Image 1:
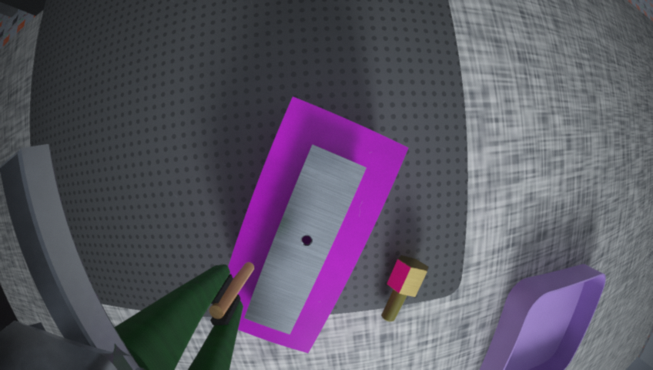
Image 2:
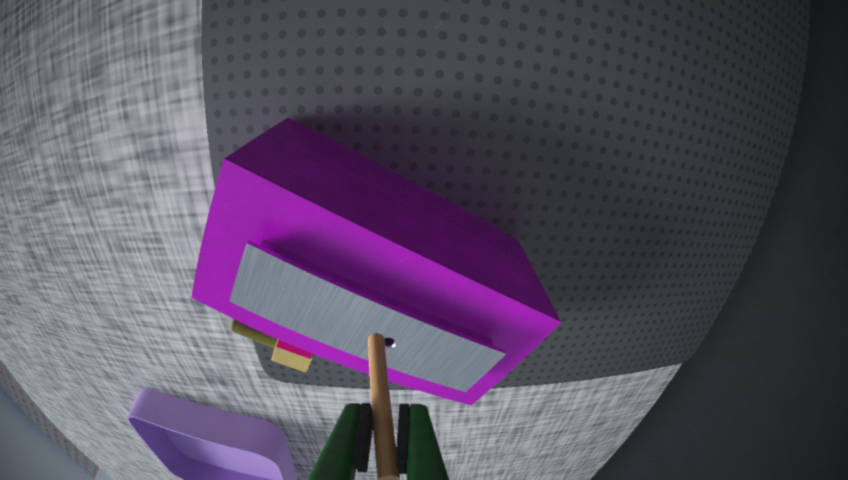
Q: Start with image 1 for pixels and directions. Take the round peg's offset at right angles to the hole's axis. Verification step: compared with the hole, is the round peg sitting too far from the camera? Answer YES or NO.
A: YES
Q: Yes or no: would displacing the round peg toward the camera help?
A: Yes
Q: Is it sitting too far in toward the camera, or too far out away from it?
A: Too far out away from it
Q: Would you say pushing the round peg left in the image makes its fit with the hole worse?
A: Yes
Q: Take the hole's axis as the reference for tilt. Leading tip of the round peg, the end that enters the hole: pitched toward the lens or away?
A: Away
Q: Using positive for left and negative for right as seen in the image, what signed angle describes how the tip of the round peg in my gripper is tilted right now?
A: -3°
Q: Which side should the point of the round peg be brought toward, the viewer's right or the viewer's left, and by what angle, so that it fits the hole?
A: The viewer's left, 3°
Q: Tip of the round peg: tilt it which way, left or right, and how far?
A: 3° to the left
